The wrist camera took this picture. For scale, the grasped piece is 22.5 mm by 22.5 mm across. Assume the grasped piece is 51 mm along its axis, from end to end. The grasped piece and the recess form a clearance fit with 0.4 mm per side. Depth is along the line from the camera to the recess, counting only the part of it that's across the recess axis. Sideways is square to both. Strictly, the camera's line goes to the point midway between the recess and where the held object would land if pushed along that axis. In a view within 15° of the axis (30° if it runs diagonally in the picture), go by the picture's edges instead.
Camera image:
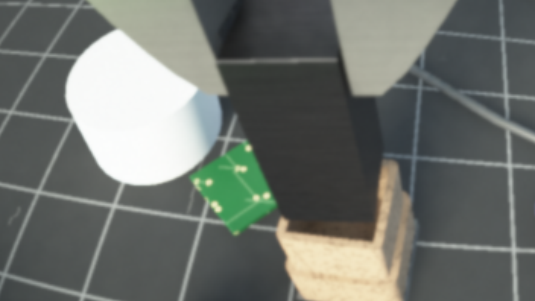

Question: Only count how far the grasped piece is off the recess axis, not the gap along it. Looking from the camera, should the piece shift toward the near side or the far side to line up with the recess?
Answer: Far side
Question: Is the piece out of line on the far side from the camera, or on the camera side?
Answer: On the camera side, 1 mm.
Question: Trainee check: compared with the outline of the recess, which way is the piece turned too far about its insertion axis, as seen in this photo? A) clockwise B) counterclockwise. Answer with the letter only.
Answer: B
